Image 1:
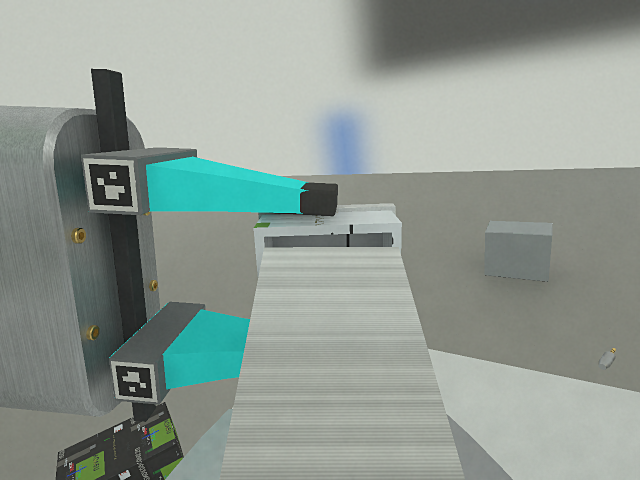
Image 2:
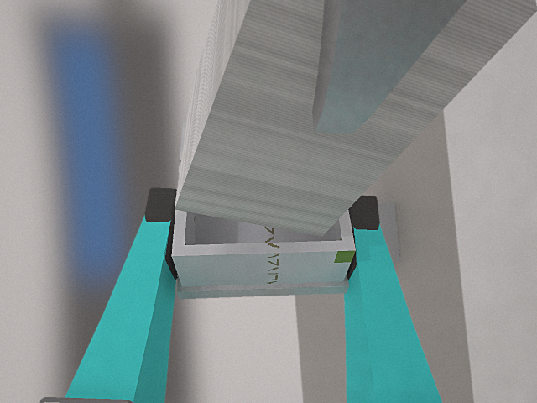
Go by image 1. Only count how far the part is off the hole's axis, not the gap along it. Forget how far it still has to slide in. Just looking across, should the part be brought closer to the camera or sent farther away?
farther away
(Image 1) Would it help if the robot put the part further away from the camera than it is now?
Yes
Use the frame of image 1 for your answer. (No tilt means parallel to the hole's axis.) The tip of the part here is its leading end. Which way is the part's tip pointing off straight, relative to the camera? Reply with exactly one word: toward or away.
toward
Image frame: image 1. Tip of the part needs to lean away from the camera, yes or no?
Yes
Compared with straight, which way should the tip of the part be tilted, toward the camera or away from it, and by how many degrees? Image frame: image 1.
Away from the camera, 19.4°
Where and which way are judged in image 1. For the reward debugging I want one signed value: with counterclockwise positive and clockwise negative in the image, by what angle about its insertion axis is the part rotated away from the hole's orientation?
-2.1°
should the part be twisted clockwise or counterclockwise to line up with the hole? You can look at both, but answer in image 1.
counterclockwise
